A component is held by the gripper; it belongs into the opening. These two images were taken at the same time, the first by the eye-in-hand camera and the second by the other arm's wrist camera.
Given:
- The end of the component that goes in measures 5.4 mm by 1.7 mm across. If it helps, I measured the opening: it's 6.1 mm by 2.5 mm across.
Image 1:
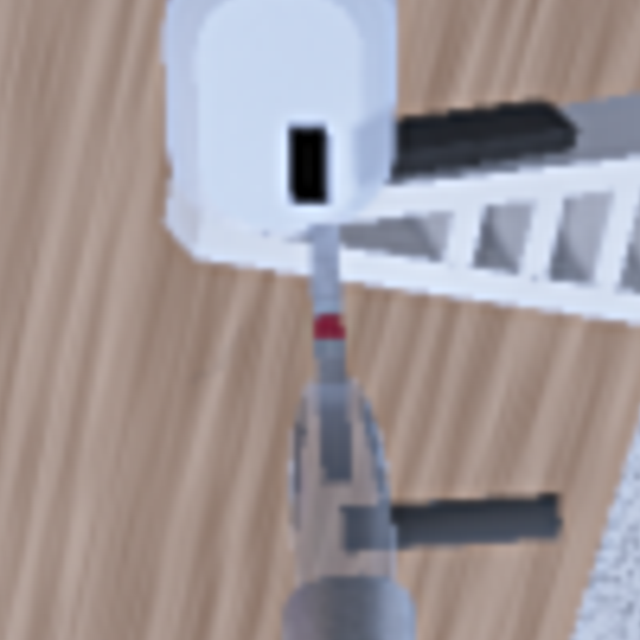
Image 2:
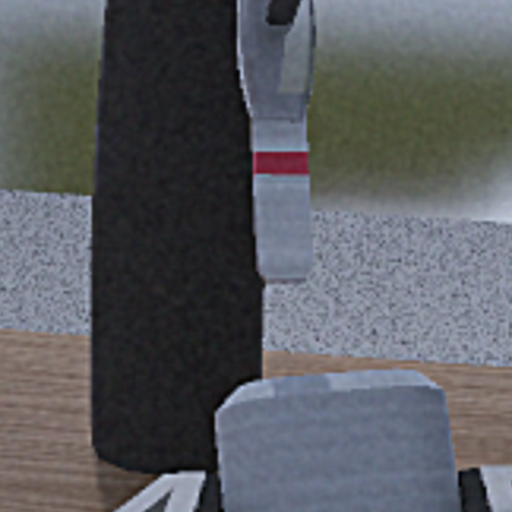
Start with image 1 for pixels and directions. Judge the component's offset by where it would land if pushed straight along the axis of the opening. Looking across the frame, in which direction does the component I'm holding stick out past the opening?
To the right.
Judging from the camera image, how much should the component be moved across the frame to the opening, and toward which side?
1.0 mm toward the left
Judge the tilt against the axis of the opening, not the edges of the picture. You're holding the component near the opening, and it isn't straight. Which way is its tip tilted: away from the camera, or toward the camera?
away
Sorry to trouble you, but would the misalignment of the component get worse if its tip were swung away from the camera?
Yes
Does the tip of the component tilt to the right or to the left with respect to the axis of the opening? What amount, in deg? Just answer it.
left, 2°
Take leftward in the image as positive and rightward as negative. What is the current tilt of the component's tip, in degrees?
2°
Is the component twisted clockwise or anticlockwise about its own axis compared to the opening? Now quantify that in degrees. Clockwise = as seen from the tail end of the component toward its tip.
anticlockwise, 2°
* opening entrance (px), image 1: (308, 165)
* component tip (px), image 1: (323, 249)
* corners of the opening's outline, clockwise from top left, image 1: (288, 125), (327, 125), (328, 203), (289, 203)
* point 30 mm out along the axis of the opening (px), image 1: (304, 475)
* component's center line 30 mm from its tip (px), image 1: (344, 572)
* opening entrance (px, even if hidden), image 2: (288, 384)
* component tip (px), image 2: (285, 280)
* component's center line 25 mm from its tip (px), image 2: (276, 43)
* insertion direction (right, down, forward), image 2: [0.15, 0.94, -0.29]
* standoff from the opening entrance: 9.9 mm
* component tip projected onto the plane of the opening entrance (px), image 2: (296, 381)
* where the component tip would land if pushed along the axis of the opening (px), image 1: (324, 156)
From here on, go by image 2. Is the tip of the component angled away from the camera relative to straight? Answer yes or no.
yes
